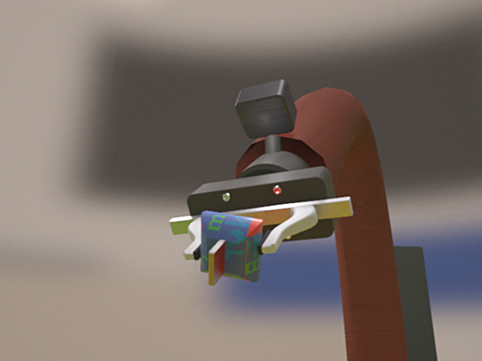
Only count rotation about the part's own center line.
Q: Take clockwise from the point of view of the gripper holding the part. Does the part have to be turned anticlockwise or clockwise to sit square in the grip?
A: clockwise
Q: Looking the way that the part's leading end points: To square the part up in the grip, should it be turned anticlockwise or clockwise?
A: clockwise
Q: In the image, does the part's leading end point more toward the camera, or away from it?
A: toward
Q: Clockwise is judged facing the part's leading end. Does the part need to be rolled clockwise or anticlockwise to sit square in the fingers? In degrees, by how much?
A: anticlockwise, 15.6°
